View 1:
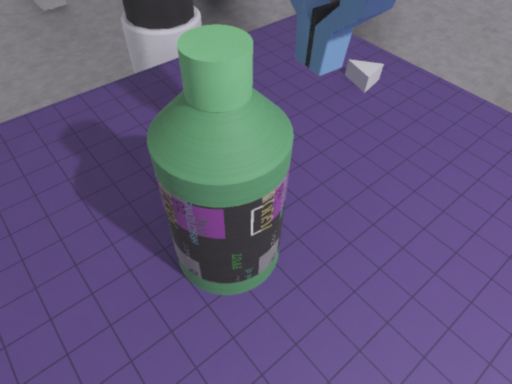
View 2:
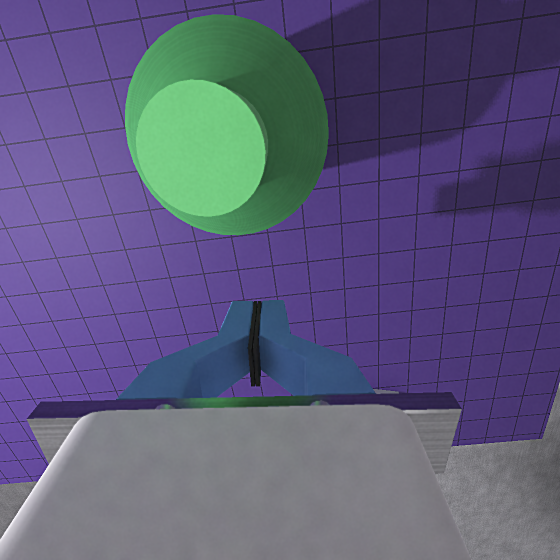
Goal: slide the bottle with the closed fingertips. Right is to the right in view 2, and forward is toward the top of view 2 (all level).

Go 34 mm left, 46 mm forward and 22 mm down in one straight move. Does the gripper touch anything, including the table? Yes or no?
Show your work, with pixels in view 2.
Path of the gripper's tip: (258, 318) to (168, 184)
Height above the table: 111 mm to 89 mm
After 30 mm, a finger hits the bottle at (236, 233).
Answer: Yes
